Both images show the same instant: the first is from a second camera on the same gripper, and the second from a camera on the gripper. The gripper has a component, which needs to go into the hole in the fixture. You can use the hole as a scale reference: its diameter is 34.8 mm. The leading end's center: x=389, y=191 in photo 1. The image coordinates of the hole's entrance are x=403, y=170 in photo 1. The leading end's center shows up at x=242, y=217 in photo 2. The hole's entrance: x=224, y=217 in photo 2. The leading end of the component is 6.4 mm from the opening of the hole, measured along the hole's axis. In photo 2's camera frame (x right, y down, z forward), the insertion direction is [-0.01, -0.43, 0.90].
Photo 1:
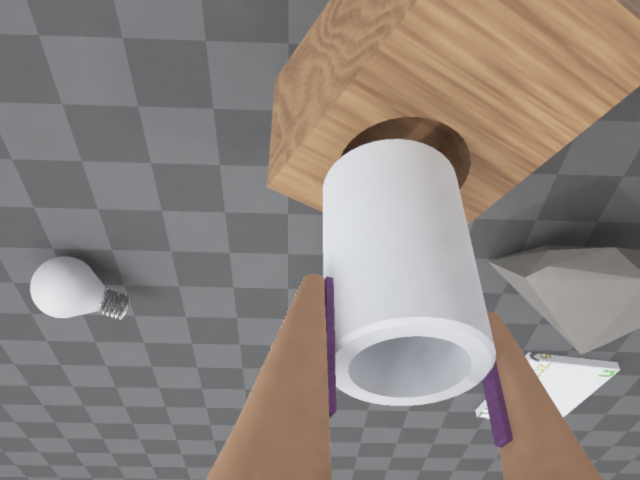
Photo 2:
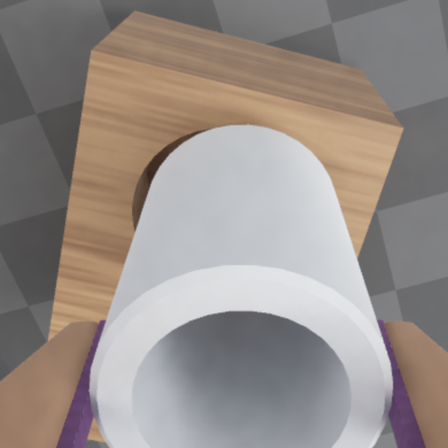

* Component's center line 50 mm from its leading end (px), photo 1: x=408, y=363
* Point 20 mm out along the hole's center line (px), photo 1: x=411, y=227
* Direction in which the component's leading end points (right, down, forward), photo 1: [0.00, -0.75, 0.66]
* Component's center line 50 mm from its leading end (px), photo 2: x=241, y=397
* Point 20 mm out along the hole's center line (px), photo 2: x=221, y=266
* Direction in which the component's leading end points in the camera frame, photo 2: [-0.02, -0.44, 0.90]
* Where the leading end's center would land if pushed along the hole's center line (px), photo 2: x=242, y=204
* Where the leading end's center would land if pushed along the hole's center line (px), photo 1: x=387, y=174

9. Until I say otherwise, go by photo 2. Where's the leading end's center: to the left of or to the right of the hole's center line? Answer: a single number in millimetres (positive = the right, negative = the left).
3

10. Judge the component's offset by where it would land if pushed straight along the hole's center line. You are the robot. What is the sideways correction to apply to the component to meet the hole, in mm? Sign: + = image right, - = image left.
-3 mm

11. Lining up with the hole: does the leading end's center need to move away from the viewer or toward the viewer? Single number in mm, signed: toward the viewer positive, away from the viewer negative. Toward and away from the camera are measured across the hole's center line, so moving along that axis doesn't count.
-3

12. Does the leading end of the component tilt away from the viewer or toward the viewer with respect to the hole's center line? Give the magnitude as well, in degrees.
0 degrees

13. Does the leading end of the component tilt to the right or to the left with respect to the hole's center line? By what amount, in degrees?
0 degrees

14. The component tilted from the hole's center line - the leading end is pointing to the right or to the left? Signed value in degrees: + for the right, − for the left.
0
